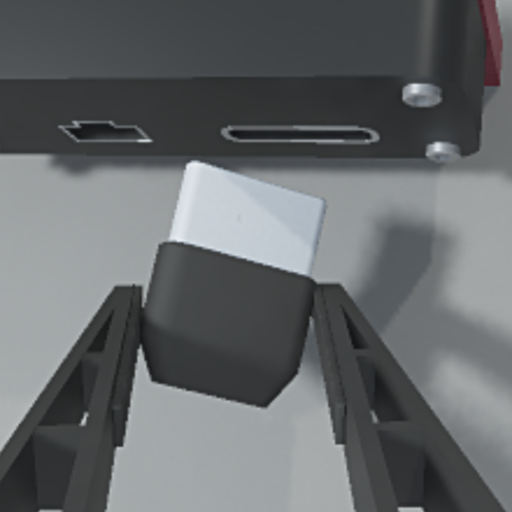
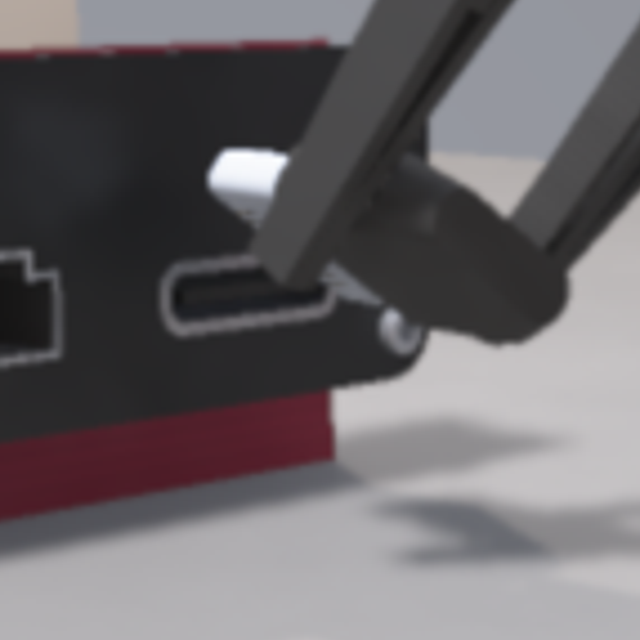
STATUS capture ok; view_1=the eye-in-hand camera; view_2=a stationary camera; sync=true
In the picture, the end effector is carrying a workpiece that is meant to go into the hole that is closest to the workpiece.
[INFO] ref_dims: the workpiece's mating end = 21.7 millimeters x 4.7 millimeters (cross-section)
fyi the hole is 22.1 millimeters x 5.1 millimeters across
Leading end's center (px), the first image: [258, 182]
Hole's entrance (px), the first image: [299, 134]
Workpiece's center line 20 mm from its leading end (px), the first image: [227, 315]
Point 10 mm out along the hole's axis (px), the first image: [293, 198]
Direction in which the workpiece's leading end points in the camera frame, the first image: [0.22, -0.97, 0.09]
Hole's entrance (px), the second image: [252, 290]
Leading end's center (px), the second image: [290, 226]
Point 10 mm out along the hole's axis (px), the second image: [320, 296]
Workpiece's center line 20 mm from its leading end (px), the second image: [418, 245]
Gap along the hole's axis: 10 mm
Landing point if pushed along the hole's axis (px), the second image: [224, 222]
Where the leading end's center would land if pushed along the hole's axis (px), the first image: [264, 119]
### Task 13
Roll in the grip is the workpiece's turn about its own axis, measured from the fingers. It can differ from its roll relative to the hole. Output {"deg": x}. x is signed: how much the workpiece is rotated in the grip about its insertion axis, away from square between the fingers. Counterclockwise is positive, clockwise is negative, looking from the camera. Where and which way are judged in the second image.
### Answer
{"deg": -19}
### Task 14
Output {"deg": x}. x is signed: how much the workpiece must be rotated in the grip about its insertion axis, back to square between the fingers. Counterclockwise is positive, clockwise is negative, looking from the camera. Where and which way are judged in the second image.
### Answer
{"deg": 19}
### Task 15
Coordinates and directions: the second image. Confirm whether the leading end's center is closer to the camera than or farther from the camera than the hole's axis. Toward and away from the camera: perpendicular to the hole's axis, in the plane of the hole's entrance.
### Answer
Closer
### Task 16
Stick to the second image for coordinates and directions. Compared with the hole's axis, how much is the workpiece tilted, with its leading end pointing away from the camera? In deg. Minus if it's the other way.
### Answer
+8
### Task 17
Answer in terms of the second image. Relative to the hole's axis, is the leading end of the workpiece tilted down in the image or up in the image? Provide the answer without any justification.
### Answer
Up
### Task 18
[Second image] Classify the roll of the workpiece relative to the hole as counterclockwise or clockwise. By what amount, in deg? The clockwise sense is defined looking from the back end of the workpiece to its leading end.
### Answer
36 degrees clockwise
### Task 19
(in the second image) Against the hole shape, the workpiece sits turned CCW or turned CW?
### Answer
CW
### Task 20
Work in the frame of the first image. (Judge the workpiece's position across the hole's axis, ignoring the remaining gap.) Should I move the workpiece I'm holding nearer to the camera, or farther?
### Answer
I should move it farther.
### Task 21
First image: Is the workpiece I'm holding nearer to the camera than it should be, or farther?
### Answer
It's nearer than it should be.
